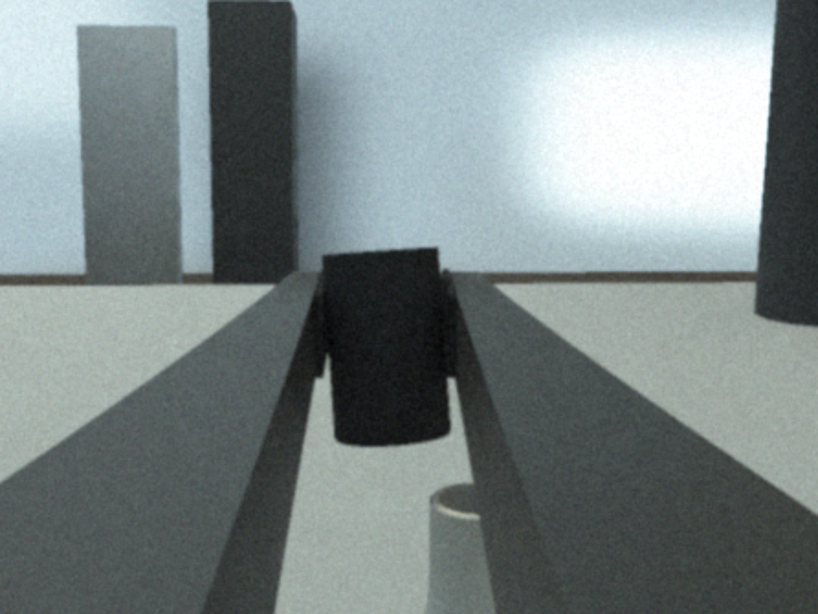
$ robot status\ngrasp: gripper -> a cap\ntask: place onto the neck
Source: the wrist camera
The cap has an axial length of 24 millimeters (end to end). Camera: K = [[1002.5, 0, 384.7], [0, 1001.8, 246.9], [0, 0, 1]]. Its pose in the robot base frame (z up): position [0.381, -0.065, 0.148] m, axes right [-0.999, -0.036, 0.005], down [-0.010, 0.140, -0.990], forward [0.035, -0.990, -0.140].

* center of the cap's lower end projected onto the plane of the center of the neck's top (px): x=392, y=454
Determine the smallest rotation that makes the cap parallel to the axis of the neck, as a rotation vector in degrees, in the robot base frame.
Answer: [-9, -5, 0]
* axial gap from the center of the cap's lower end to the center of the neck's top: 2.5 mm
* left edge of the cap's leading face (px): x=334, y=439
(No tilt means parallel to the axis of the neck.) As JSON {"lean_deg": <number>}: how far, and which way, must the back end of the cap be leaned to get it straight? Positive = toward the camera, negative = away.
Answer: {"lean_deg": 9}
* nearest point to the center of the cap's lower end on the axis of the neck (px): x=476, y=478
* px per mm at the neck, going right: 8.6
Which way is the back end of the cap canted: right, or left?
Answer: It's canted left.
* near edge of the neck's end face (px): x=477, y=518
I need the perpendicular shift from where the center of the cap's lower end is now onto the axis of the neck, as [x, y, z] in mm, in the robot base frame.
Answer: [-10.0, 14.7, 0.0]
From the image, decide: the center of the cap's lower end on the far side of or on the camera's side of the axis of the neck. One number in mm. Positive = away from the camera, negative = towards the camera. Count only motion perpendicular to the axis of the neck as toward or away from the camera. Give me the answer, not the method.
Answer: +14.5
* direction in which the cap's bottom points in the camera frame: [0.07, 1.00, -0.01]
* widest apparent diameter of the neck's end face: 92 px
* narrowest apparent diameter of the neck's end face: 36 px
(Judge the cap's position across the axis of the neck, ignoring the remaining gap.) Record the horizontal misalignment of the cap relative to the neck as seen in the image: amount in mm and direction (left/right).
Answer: 10.2 mm left
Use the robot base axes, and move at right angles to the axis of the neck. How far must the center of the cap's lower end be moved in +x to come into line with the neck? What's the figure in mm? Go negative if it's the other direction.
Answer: -10.0
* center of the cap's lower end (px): x=393, y=436
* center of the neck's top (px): x=475, y=499
